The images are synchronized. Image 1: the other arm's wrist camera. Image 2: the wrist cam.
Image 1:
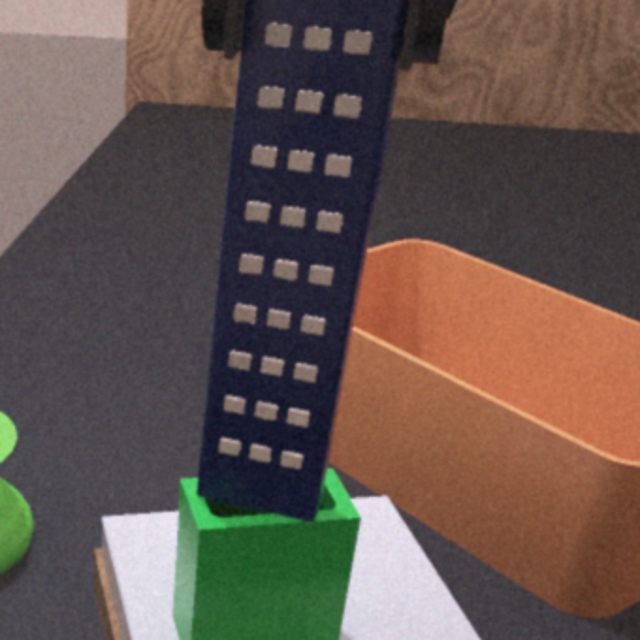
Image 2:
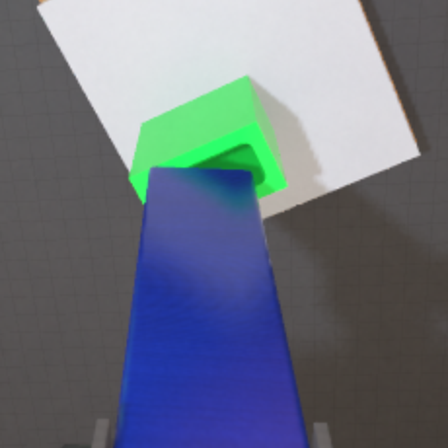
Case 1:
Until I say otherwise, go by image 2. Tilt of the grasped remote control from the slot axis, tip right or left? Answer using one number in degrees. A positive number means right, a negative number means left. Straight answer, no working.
-1
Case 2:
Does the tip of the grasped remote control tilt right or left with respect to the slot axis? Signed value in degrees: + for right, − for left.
-1
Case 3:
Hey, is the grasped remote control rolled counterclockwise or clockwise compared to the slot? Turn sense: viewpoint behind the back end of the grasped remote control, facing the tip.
clockwise
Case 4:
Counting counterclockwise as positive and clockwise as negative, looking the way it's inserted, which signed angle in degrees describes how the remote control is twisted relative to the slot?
-29°
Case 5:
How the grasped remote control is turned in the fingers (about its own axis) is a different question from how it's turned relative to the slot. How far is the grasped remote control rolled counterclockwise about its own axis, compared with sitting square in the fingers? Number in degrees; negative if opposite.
-4
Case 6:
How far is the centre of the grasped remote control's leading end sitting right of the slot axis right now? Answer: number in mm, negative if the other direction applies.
-2.4
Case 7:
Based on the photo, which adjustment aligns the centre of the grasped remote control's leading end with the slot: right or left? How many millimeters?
right, 2.4 mm
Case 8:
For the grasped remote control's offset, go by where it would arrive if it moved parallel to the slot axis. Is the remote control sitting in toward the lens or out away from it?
out
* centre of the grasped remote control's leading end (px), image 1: (258, 497)
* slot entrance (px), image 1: (268, 497)
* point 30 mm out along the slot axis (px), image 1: (280, 397)
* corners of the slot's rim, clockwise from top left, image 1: (199, 486), (322, 478), (339, 509), (212, 518)
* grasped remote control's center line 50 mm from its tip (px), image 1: (283, 320)
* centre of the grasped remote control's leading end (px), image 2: (200, 186)
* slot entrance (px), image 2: (208, 182)
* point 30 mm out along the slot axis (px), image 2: (208, 230)
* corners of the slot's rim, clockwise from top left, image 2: (147, 183), (249, 139), (269, 180), (169, 222)
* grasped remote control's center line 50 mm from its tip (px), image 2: (203, 273)
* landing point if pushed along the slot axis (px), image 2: (200, 186)
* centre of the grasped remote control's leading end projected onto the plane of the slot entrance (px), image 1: (258, 498)
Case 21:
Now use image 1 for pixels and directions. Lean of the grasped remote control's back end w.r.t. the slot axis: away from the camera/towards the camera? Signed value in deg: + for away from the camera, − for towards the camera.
1
